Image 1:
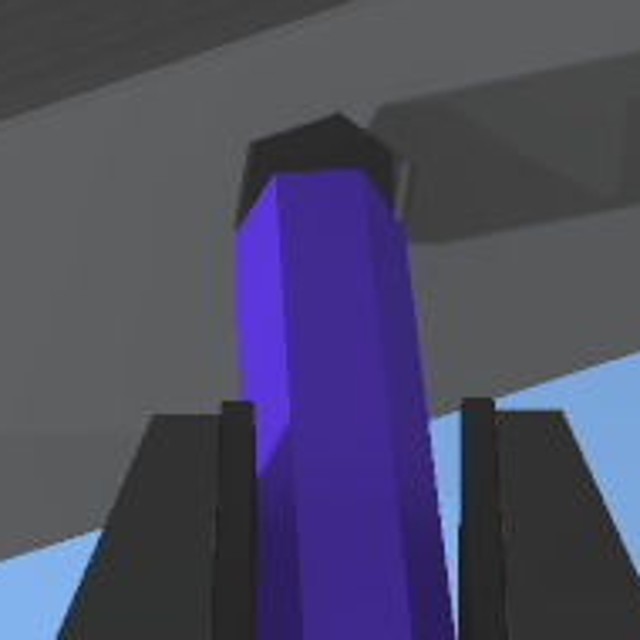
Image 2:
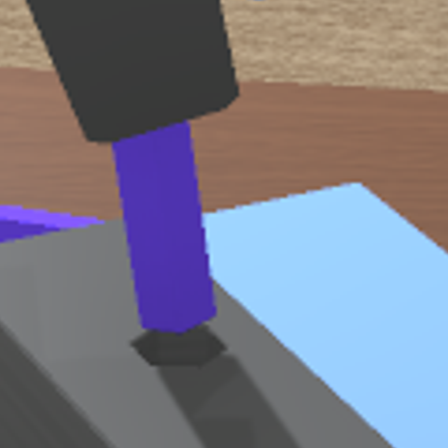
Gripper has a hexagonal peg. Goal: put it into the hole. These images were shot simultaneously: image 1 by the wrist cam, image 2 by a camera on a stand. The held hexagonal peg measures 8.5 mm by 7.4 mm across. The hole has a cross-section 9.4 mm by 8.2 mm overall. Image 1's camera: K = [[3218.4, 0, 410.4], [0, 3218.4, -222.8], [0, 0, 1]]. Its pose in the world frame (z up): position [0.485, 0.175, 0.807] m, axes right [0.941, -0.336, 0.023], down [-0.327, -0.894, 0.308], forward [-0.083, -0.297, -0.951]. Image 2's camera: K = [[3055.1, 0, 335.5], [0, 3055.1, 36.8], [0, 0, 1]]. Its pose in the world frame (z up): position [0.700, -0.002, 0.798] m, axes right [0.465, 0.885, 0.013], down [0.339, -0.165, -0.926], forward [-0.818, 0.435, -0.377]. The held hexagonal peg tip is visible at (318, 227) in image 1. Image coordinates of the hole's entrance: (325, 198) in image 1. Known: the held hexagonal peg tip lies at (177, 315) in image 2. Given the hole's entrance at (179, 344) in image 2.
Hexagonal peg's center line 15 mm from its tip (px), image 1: (333, 409)
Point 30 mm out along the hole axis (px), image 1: (323, 508)
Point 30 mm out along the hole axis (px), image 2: (177, 60)
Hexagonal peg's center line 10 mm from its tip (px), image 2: (164, 225)
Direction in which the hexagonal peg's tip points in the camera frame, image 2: [0.11, 0.89, 0.43]
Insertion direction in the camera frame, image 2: [-0.01, 0.93, 0.38]
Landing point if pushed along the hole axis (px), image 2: (177, 343)
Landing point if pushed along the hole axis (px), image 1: (318, 200)

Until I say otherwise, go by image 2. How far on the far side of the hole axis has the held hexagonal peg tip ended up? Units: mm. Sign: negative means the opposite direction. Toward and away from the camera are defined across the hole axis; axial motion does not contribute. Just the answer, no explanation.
0.3

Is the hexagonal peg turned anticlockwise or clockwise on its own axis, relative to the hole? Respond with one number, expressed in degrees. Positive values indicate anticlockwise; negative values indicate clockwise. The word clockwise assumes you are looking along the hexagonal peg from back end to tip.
-19.5

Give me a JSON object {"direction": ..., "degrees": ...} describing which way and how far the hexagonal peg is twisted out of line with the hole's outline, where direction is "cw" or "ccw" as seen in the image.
{"direction": "cw", "degrees": 19.5}

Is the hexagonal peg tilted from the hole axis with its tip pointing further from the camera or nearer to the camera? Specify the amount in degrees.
3.4° further

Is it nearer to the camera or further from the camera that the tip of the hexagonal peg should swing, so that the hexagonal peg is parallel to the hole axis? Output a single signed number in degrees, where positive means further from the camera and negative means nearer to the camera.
-3.4

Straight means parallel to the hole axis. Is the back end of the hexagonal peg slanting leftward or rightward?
It slants leftward.

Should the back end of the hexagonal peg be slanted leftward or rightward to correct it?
It should be slanted rightward.
